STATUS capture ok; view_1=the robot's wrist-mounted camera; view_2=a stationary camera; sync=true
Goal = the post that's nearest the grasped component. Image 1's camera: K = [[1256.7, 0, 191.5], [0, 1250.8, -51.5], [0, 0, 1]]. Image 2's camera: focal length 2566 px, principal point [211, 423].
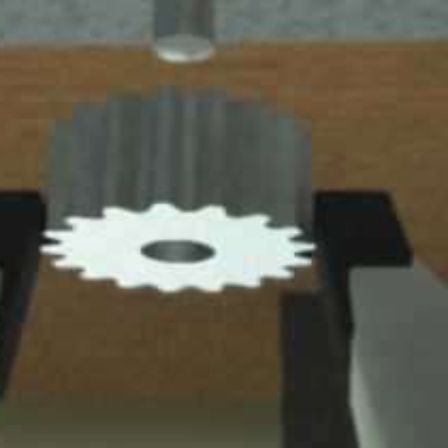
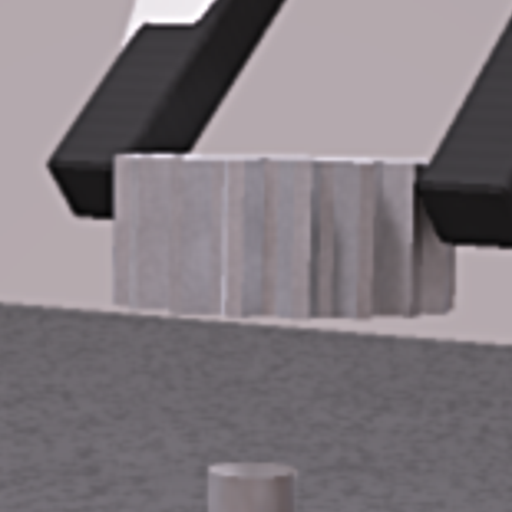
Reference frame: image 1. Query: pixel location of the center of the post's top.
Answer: [183, 48]
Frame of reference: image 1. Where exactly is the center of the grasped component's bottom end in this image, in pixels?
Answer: [181, 141]
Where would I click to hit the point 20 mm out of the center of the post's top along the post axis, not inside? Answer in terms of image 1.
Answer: [182, 196]
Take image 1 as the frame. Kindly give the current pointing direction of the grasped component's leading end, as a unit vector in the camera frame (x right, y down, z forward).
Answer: [0.02, -0.85, 0.52]
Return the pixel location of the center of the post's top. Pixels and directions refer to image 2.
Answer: [252, 469]
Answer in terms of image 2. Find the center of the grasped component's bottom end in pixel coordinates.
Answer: [282, 306]
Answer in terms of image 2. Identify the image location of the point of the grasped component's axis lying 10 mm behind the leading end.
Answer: [285, 198]
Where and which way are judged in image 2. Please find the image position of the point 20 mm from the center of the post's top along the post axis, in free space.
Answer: [255, 253]
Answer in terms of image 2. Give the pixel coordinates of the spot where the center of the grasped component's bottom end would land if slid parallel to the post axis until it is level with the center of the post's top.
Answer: [280, 462]
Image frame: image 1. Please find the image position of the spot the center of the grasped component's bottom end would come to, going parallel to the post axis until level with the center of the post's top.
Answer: [182, 31]
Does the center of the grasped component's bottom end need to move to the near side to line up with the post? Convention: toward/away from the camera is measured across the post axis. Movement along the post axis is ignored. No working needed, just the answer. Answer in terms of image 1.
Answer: no
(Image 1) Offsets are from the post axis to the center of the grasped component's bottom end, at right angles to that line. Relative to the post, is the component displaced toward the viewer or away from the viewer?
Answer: Toward the viewer
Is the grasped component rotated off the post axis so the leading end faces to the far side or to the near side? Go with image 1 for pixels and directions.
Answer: far side
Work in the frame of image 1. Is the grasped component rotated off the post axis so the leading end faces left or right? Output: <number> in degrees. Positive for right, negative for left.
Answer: 1
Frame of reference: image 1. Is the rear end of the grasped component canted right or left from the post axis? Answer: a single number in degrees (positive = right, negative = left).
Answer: -1
